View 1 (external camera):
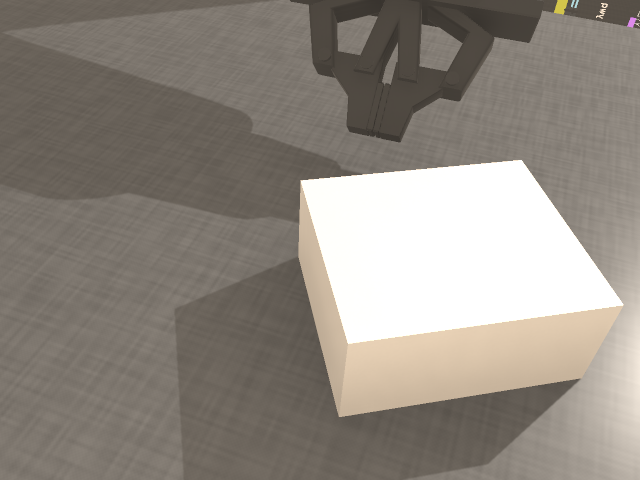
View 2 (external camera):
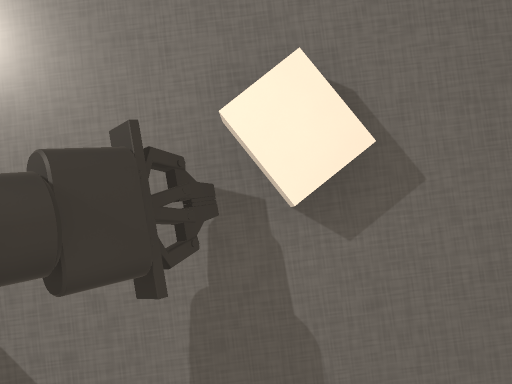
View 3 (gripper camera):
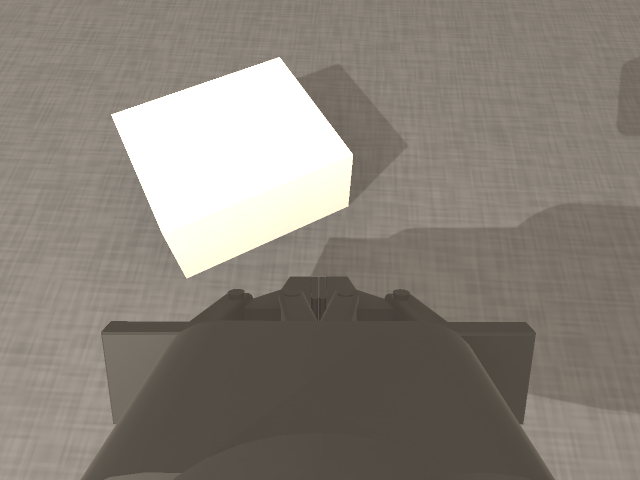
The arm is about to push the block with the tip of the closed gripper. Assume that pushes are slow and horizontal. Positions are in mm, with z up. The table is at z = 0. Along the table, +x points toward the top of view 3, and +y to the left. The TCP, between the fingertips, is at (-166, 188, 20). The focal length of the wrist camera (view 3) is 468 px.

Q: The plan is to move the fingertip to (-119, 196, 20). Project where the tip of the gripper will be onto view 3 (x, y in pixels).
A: (297, 176)

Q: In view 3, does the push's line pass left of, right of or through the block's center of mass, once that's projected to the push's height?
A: Right of it

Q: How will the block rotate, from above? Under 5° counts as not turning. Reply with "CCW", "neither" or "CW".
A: CCW
